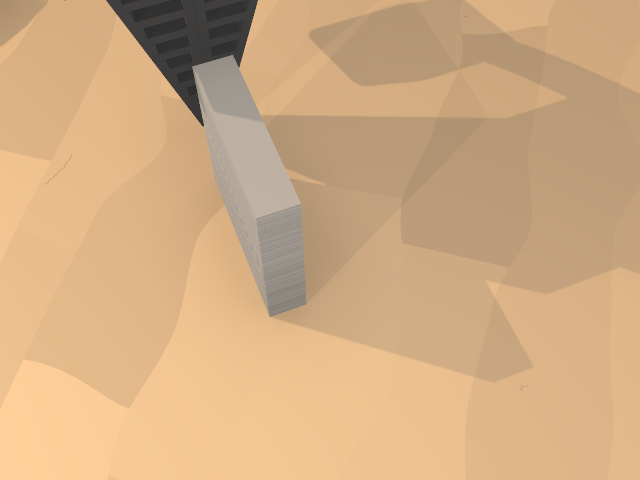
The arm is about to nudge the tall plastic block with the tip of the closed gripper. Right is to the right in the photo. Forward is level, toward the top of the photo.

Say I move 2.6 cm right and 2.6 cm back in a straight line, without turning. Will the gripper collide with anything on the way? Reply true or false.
true
